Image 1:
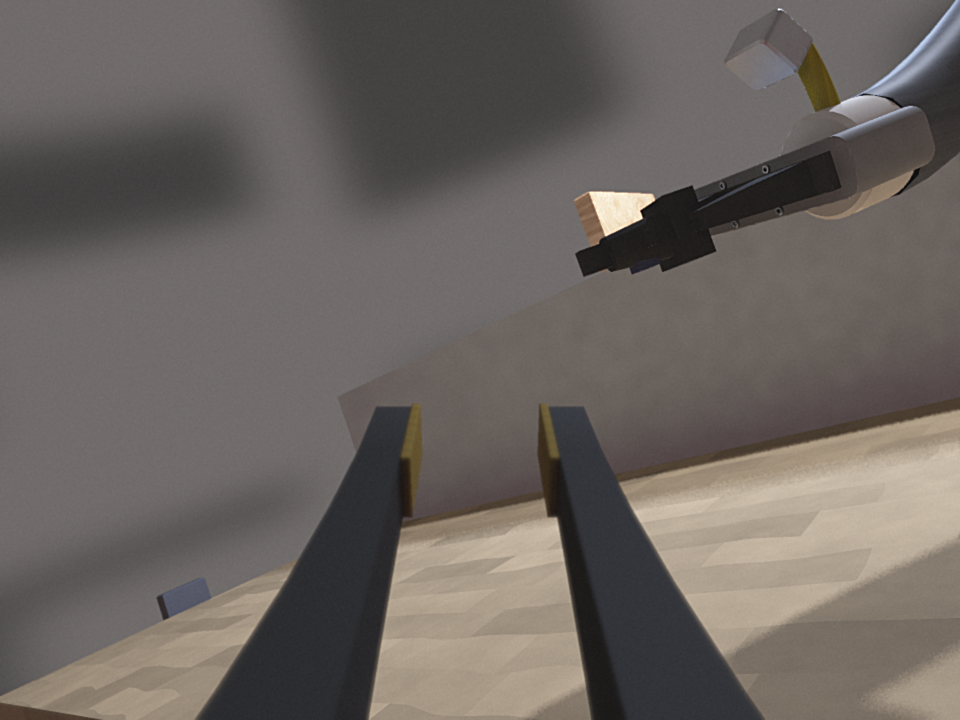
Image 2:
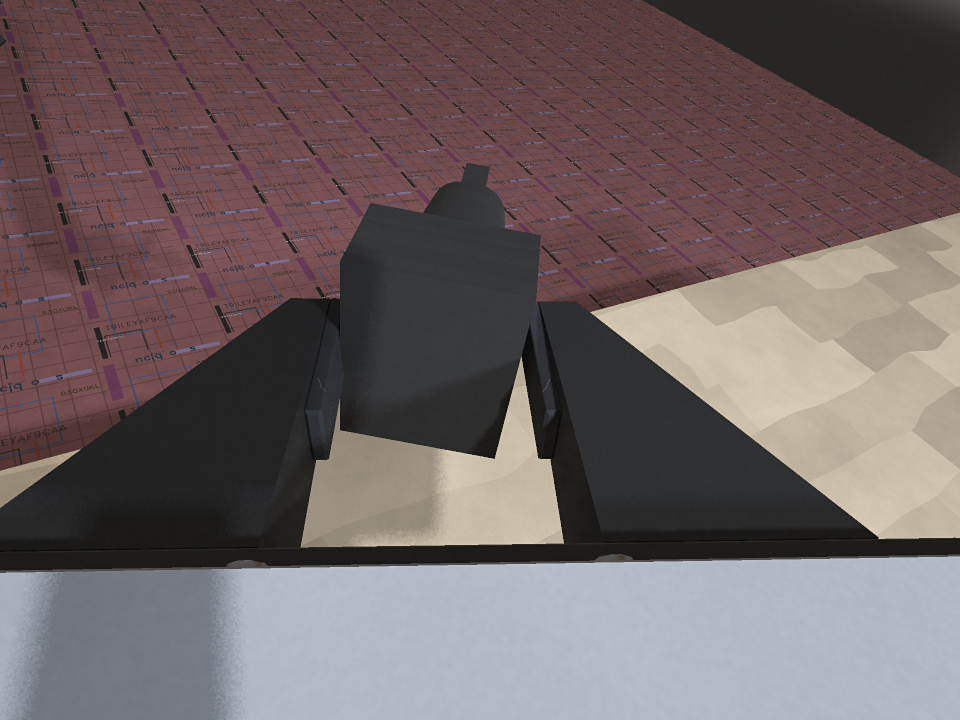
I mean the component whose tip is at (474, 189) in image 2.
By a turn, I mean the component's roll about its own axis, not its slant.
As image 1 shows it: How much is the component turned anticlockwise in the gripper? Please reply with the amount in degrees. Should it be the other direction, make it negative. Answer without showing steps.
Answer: 5.5

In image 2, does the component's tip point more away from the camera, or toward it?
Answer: away

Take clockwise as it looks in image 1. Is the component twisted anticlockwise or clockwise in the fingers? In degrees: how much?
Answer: anticlockwise, 5.5°
